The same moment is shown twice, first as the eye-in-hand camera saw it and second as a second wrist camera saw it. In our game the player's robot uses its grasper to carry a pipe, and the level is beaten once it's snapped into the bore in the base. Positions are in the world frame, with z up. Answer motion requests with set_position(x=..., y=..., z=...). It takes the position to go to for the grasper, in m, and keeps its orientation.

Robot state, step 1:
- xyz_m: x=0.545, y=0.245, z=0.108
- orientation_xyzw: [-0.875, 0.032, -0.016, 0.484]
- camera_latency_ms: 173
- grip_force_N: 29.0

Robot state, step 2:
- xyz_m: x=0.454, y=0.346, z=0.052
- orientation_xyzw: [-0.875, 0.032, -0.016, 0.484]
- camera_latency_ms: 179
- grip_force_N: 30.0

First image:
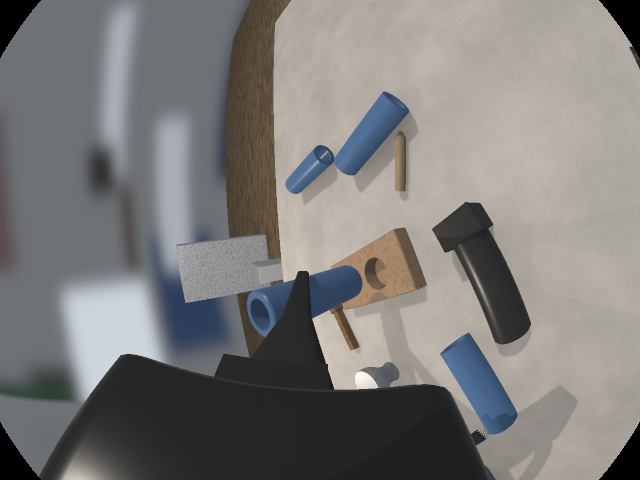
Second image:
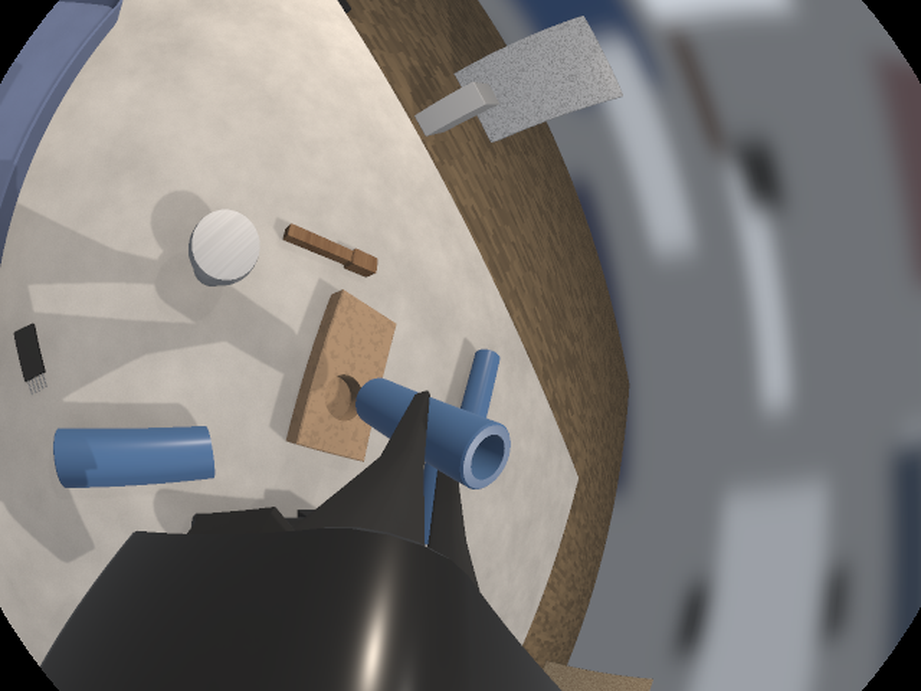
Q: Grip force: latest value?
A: 30.0 N

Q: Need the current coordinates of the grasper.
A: x=0.454, y=0.346, z=0.052

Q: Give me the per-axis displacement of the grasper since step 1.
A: x=-0.091, y=0.101, z=-0.056
